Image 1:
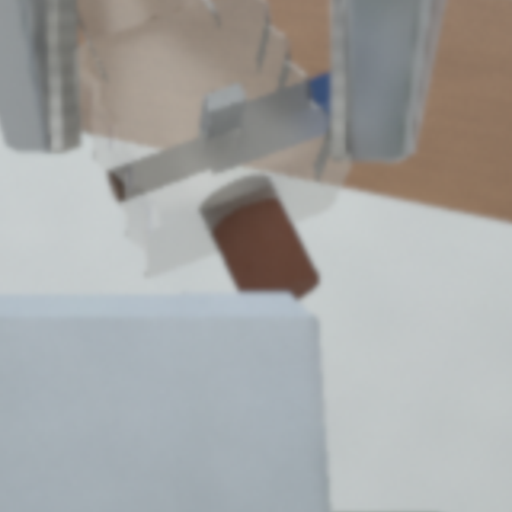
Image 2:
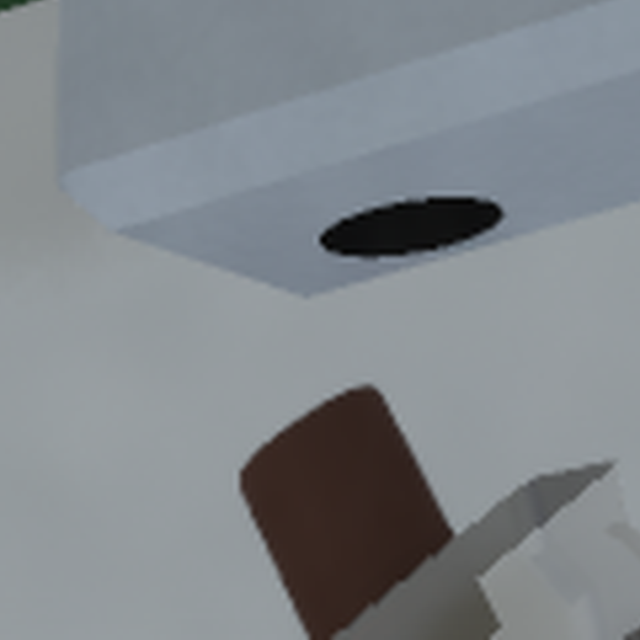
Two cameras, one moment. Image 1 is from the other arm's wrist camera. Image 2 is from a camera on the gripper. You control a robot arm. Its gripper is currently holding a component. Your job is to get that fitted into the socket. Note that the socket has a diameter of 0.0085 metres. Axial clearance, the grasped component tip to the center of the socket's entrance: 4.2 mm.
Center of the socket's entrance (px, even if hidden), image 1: (165, 316)
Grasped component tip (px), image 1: (285, 297)
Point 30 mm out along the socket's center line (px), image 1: (159, 7)
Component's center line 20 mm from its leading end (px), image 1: (204, 136)
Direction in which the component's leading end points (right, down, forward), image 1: [0.37, 0.84, -0.39]
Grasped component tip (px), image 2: (308, 432)
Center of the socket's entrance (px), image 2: (411, 228)
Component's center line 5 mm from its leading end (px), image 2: (354, 528)
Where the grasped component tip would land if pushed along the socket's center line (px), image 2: (301, 343)
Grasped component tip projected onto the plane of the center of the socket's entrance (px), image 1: (287, 338)
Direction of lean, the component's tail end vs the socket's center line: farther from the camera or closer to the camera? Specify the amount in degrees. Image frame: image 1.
6° farther
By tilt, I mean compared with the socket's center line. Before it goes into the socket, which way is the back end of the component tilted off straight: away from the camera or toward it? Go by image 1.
The back end is tilted 6° away from the camera.
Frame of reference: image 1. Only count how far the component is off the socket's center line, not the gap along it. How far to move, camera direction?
15.3 mm toward the camera.
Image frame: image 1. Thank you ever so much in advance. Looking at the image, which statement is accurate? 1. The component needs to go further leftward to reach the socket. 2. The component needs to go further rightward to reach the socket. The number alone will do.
1
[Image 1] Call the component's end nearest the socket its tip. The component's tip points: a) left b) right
b
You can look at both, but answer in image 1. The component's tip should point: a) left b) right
a
